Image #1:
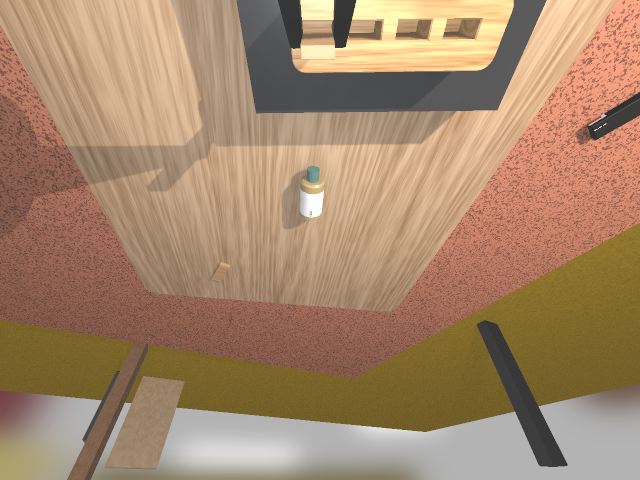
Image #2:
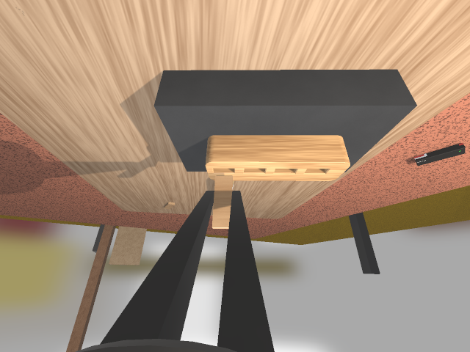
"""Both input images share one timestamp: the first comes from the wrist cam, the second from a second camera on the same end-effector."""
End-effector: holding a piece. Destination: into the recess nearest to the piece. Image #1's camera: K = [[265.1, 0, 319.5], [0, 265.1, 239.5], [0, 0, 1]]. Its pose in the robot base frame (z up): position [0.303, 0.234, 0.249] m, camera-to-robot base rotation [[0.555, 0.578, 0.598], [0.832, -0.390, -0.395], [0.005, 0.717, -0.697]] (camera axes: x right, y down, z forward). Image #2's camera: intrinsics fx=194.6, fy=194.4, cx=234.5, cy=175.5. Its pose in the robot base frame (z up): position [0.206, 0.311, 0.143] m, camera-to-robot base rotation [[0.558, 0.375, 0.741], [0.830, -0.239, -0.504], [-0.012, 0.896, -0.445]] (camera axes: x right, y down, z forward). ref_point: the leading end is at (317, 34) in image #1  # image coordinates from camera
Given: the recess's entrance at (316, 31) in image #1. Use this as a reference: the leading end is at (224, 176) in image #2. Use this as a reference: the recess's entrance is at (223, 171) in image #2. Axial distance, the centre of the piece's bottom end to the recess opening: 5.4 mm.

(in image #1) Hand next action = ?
It's lined up and straight, so guide it straight in.
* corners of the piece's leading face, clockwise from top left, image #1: (304, 28), (331, 28), (331, 40), (304, 40)
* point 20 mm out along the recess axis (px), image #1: (316, 38)
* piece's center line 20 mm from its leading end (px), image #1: (317, 41)
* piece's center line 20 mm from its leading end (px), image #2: (223, 199)
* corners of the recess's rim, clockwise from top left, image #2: (212, 168), (234, 168), (234, 173), (213, 173)
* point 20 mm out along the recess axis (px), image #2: (222, 192)
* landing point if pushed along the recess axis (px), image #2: (224, 171)
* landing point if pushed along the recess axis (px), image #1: (317, 32)
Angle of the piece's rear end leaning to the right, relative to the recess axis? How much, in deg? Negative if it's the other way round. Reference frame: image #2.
0
